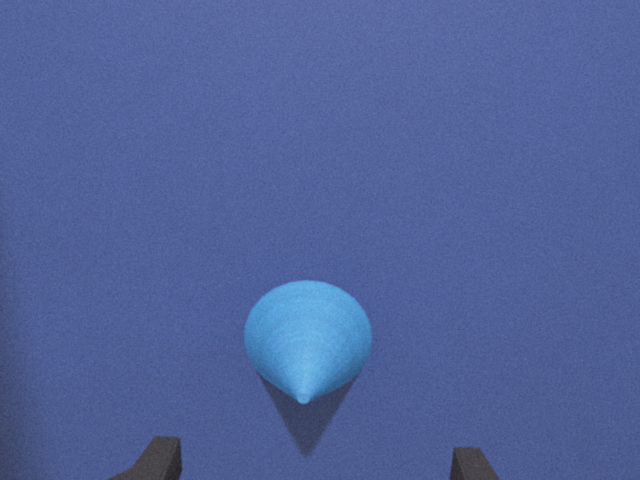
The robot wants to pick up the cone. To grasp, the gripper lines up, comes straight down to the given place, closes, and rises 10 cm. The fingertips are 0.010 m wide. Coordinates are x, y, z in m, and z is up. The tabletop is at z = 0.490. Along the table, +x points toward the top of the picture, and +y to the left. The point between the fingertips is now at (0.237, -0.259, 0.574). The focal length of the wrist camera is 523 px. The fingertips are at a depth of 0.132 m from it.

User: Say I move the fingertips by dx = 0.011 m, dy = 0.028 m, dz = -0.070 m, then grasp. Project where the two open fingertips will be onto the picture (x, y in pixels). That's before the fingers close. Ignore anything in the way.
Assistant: (154, 294) and (337, 300)

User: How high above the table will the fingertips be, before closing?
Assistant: 0.014 m

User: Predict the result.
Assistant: The fingers miss it, and close on air.
